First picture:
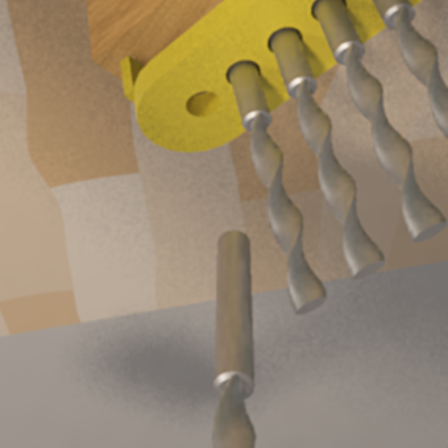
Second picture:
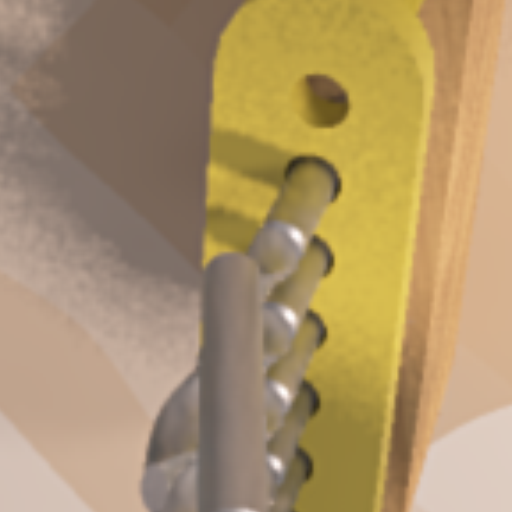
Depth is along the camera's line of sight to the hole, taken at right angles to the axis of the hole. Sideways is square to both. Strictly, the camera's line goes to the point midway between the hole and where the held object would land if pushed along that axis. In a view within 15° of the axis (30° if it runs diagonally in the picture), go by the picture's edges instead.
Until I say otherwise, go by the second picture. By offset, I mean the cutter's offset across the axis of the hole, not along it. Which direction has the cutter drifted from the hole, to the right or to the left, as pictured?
It has drifted to the right.
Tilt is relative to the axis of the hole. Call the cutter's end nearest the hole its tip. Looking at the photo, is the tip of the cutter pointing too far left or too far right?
It's pointing too far left.
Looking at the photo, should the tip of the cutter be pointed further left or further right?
It should be pointed further right.
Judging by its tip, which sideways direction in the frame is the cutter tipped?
Left
